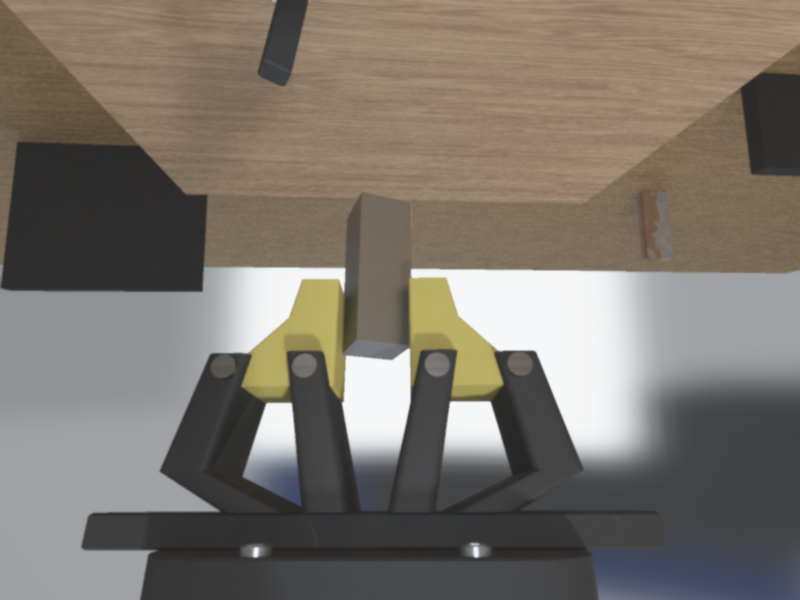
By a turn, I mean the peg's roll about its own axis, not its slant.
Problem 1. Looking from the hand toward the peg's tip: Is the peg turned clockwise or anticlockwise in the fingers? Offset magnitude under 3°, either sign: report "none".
Clockwise
